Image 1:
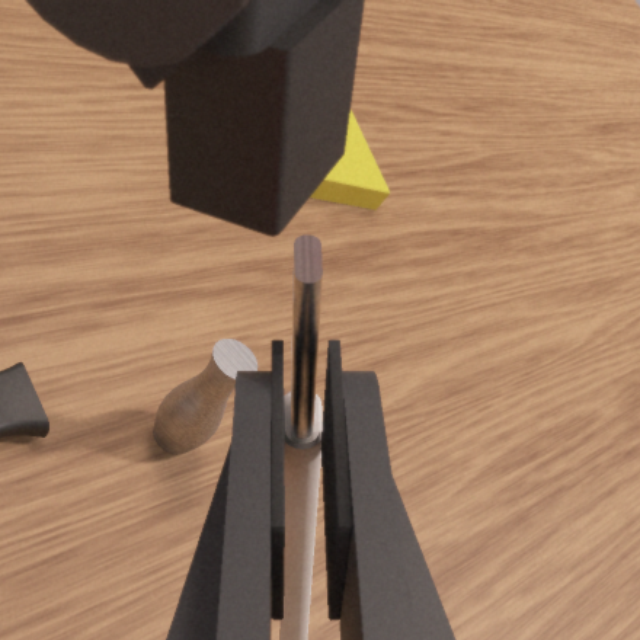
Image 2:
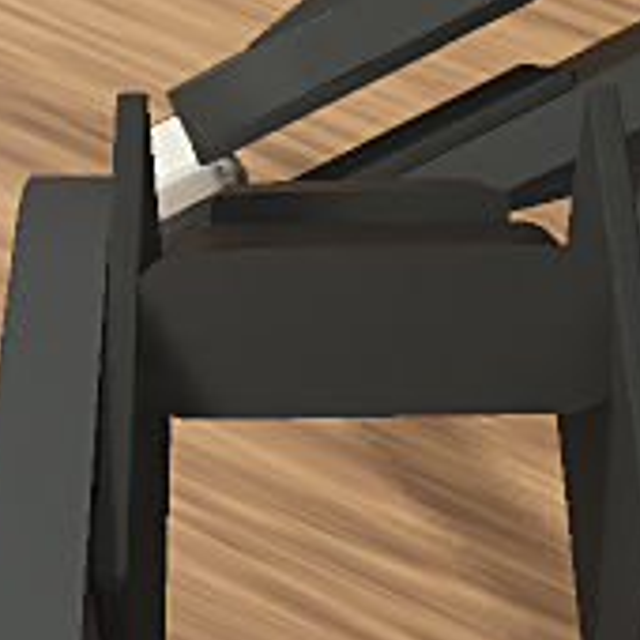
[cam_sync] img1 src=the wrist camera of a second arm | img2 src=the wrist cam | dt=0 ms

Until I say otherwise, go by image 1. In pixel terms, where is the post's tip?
(308,258)
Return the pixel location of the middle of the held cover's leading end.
(260,177)
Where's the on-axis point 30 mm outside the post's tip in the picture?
(317,16)
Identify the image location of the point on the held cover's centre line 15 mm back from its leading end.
(267,27)
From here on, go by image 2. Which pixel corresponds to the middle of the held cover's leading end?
(351,269)
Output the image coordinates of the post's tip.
(197,227)
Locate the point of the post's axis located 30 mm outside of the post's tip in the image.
(215,268)
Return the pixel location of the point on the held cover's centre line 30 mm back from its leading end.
(370,313)
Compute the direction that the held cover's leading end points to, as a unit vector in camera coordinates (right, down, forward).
[-0.01, -0.11, 0.99]
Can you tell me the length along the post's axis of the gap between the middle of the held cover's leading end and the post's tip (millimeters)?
17.6 mm
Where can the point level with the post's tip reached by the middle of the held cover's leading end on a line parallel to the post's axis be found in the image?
(326,245)
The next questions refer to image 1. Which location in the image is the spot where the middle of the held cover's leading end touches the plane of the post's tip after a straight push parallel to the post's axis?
(263,303)
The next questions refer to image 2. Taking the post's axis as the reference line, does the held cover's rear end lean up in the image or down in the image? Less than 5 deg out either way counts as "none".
none
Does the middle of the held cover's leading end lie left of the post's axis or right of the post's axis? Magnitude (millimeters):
Right, 9.7 mm
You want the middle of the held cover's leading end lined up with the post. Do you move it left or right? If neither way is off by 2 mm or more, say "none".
Left
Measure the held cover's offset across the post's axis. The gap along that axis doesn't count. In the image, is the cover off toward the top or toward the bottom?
Bottom
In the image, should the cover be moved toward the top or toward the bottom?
Top
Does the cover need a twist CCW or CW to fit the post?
It needs a 25.6° twist CCW.
